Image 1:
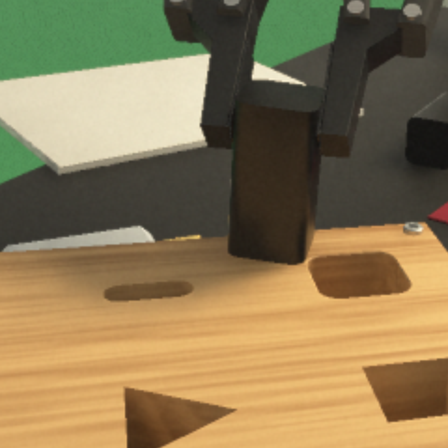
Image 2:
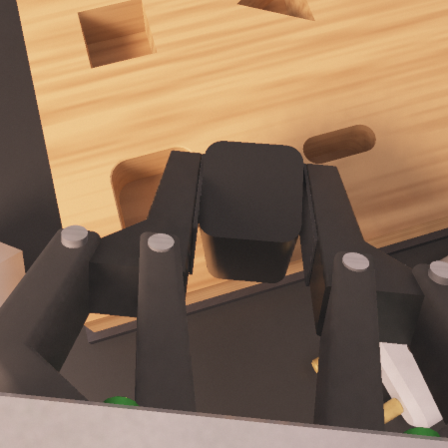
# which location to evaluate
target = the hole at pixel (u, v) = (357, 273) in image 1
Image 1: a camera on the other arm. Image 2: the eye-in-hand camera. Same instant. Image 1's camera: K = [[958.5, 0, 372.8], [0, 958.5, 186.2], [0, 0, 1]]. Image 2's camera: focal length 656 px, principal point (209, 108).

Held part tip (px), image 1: (271, 243)
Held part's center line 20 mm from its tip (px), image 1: (276, 177)
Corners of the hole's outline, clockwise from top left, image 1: (303, 256), (389, 250), (415, 291), (322, 299)
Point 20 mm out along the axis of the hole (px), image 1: (361, 203)
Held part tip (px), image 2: (248, 241)
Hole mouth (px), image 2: (159, 192)
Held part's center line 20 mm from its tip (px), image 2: (249, 220)
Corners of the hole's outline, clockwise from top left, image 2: (107, 164), (190, 142), (214, 222), (127, 246)
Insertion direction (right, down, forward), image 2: [-0.02, 0.41, 0.91]
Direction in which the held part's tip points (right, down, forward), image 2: [0.04, 0.43, 0.90]
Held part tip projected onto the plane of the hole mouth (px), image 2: (248, 241)
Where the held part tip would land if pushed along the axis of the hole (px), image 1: (271, 246)
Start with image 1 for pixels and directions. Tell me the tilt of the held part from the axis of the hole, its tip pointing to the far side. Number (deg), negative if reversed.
2
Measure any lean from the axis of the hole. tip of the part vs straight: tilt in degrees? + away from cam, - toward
+2°
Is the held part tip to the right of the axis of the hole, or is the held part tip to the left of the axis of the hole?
Left
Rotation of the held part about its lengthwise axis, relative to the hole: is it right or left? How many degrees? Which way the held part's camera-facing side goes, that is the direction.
22° left
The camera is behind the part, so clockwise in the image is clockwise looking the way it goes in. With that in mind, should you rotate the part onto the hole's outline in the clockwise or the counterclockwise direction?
Rotate it in the counterclockwise direction.
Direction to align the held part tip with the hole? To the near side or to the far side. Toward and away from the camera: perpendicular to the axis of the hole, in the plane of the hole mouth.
Near side
